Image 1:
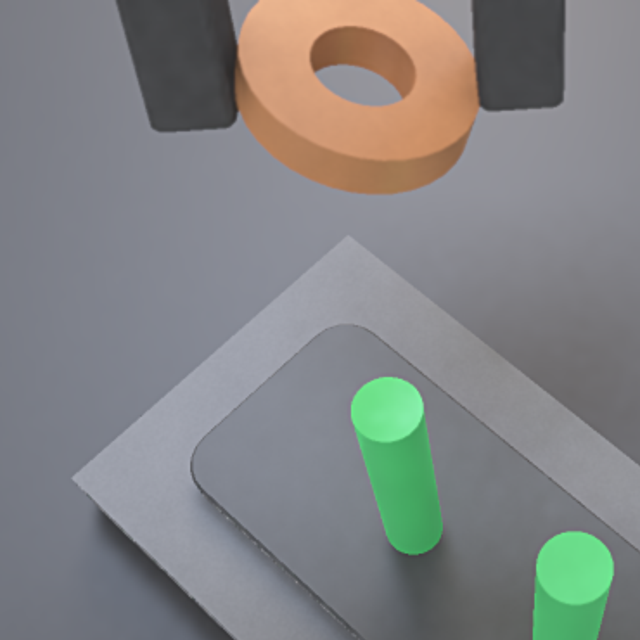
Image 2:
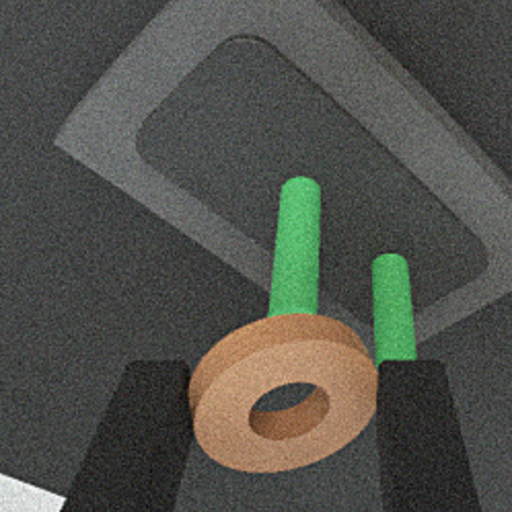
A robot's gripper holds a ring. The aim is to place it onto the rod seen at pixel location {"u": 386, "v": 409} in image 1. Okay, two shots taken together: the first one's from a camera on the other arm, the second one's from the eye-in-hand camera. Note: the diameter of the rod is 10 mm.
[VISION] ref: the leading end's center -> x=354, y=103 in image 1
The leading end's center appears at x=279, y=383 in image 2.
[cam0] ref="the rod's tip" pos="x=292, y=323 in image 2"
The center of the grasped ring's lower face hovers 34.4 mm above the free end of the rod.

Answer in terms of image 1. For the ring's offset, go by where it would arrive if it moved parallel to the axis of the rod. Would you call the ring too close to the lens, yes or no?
No
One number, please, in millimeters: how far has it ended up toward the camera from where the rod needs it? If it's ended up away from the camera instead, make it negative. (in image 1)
-22 mm
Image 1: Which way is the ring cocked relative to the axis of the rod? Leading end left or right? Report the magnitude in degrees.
Left, 18 degrees
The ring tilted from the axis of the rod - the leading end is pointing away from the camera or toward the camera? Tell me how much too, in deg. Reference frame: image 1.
Toward, 1 degree
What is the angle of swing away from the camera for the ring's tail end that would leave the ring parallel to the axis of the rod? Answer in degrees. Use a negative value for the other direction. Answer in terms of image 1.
-1
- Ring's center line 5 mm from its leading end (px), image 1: x=362, y=71
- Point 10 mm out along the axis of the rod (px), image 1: x=378, y=374
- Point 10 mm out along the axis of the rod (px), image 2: x=290, y=360
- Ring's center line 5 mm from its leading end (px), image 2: x=288, y=408
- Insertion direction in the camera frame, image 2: [0.01, -0.80, 0.59]
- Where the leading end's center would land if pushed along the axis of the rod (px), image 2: x=290, y=237
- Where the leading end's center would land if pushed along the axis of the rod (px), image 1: x=385, y=269
